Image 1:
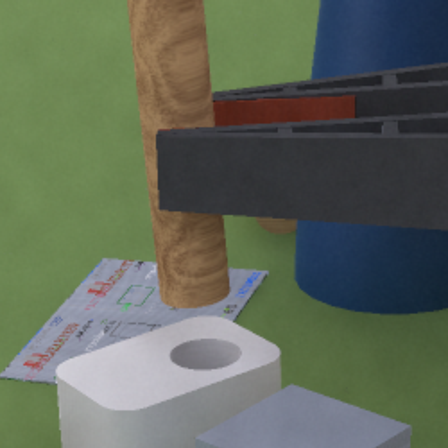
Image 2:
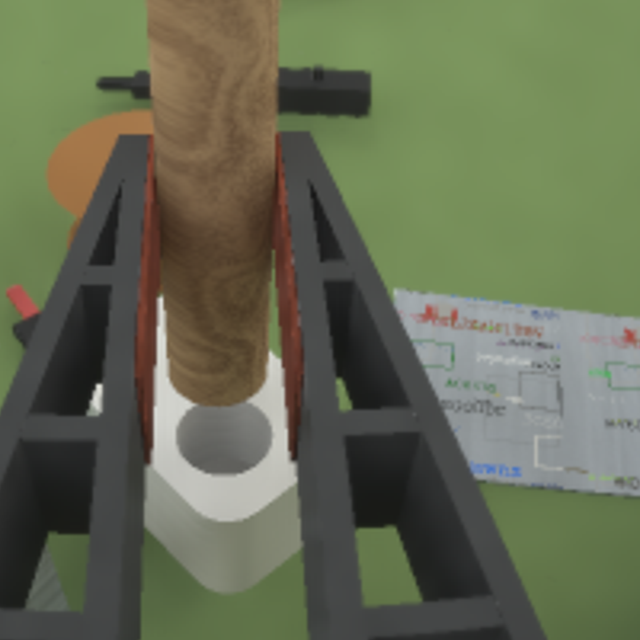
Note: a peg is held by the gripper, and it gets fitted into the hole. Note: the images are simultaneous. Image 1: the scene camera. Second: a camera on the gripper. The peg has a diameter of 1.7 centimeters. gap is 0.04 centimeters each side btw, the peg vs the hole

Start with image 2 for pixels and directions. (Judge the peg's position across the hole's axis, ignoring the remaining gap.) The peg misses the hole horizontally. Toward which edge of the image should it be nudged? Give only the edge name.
right
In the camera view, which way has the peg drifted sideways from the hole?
To the left
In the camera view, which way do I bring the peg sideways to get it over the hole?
To the right
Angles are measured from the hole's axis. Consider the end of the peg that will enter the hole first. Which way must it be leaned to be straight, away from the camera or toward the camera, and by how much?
Away from the camera, 4°
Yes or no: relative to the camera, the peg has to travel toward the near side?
Yes
